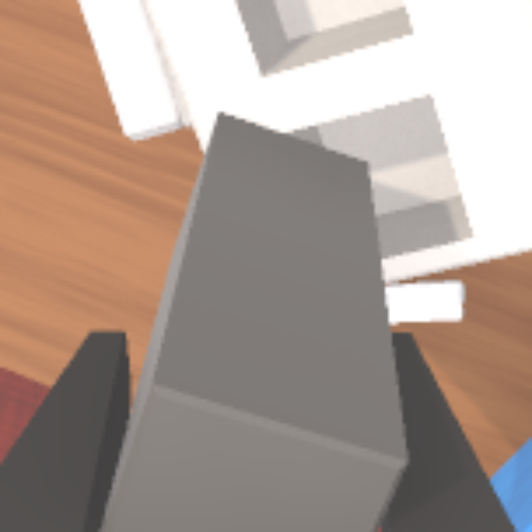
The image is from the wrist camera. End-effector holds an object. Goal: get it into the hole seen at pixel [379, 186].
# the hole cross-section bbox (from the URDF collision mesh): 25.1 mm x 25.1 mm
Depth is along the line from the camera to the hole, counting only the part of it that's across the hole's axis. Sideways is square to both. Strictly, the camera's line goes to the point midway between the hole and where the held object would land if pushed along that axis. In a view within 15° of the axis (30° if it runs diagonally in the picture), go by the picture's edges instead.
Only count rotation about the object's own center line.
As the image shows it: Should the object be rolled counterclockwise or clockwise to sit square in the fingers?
Counterclockwise
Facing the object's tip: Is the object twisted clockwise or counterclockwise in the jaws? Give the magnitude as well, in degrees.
Counterclockwise, 19°
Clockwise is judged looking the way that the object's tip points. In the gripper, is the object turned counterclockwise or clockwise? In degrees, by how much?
Clockwise, 19°
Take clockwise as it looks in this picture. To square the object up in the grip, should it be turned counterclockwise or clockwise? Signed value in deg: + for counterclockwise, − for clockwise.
19
